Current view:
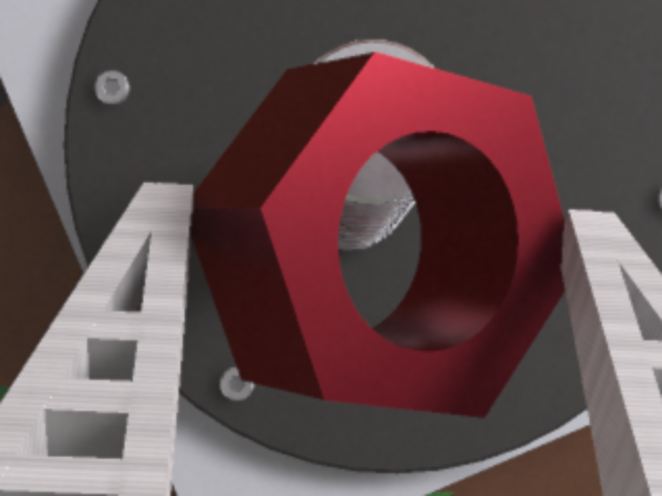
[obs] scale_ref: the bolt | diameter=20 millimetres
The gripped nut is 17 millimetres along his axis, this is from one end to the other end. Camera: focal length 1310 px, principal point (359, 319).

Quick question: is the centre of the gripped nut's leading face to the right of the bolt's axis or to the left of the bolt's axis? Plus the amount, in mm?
left, 4.3 mm

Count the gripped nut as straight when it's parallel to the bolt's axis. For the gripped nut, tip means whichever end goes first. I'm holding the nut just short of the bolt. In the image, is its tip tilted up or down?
Up

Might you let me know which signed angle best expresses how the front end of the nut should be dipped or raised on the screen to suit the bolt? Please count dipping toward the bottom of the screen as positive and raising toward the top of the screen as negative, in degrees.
+5°

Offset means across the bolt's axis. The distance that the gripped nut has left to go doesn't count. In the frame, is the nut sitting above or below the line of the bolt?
Below

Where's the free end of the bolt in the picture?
(373, 120)

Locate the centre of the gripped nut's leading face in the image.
(339, 239)

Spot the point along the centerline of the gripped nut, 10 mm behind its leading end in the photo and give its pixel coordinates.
(391, 240)

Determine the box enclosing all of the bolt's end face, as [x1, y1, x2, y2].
[295, 43, 451, 198]

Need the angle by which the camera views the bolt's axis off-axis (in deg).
10 deg

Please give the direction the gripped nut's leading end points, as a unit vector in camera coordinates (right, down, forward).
[-0.53, -0.07, 0.85]

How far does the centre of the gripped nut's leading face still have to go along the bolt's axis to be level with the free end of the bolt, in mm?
Hard to tell when looking along the axis: roughly 8 to 25 mm. A side view would help.

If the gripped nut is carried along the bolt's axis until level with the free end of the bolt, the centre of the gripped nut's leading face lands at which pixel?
(336, 248)
